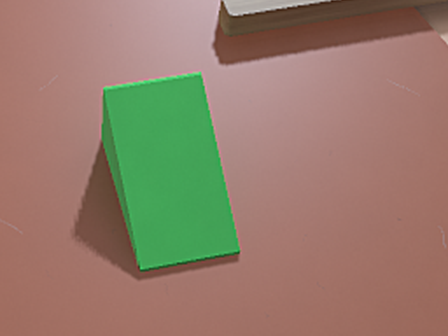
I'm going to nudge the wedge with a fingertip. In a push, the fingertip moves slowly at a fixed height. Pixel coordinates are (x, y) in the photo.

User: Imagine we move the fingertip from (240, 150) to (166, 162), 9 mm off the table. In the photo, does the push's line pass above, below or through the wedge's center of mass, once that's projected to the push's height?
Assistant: Through it

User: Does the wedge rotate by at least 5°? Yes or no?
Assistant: No
